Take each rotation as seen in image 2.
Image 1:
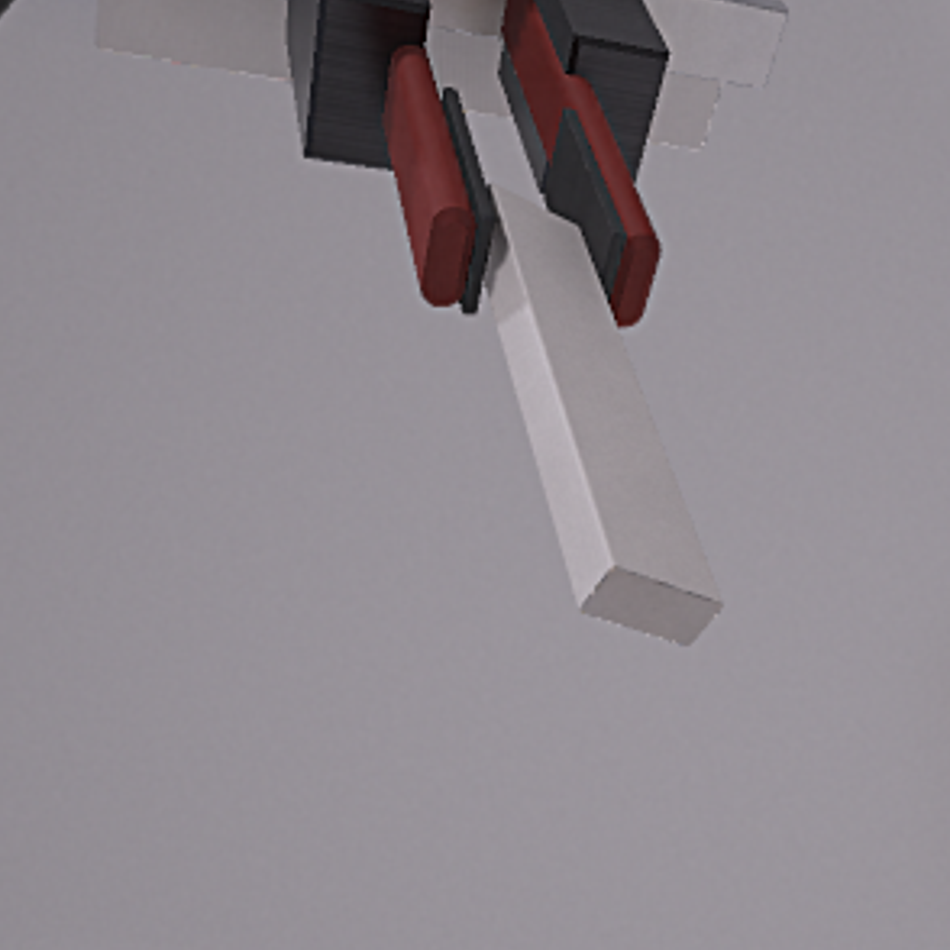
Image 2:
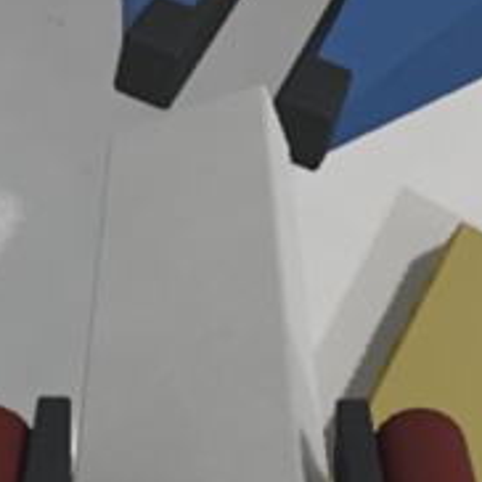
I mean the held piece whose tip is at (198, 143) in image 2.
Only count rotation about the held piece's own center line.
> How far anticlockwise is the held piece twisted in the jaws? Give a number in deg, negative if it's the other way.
+20

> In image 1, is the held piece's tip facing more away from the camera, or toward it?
Toward

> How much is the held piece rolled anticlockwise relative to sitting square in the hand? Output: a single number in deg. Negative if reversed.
+20
